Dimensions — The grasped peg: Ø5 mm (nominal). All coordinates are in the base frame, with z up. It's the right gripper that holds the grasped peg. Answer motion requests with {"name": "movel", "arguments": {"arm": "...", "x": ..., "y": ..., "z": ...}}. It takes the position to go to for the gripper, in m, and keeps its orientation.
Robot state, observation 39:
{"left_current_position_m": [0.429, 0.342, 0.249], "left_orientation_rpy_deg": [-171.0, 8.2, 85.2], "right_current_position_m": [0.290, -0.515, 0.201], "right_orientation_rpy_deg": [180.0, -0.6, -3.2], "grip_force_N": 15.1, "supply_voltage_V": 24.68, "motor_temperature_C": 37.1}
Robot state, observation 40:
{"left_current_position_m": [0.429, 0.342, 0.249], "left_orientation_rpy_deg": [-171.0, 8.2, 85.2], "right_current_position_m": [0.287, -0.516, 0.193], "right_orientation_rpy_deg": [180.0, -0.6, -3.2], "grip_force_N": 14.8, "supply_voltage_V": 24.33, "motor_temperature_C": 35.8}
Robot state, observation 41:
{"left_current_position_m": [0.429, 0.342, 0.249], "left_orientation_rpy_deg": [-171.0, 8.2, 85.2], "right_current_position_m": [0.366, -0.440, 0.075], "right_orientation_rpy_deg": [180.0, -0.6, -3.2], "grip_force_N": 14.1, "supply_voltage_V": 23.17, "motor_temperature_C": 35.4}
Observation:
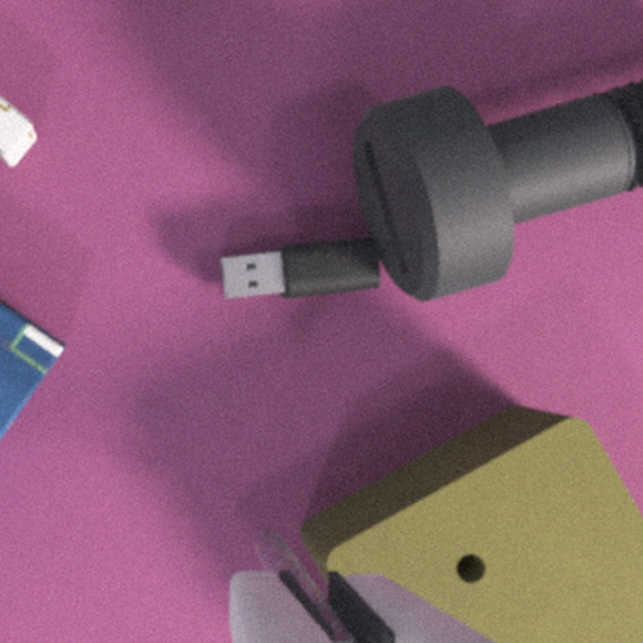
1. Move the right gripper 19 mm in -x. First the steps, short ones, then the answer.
Now at [0.366, -0.440, 0.075]
Move by [-0.019, 0.000, 0.000]
x: 0.366 - 0.019 = 0.347
y: -0.440 + 0.000 = -0.440
z: 0.075 + 0.000 = 0.075
Answer: {"name": "movel", "arguments": {"arm": "right", "x": 0.347, "y": -0.440, "z": 0.075}}

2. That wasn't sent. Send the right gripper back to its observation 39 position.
{"name": "movel", "arguments": {"arm": "right", "x": 0.290, "y": -0.515, "z": 0.201}}
